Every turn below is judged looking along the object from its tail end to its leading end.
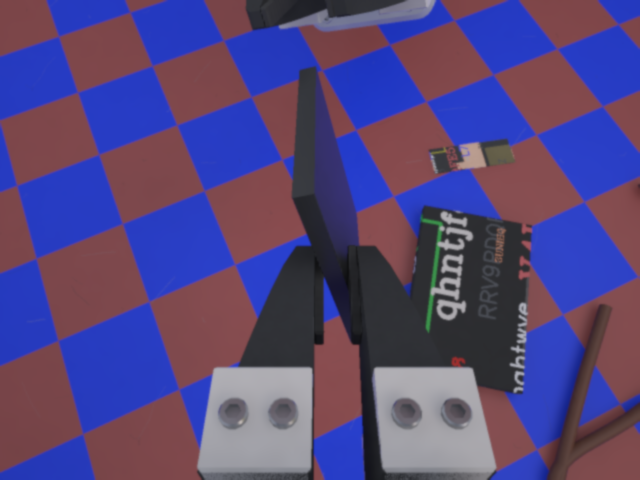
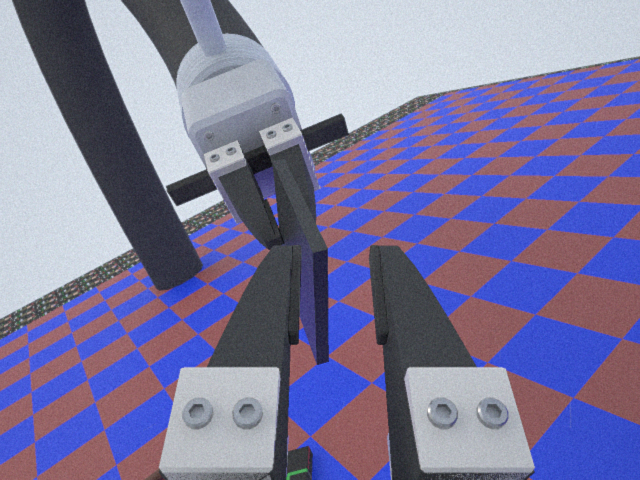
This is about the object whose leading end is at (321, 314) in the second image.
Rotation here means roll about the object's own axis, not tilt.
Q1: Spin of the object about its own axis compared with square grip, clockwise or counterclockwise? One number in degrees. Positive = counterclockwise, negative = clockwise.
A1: +14
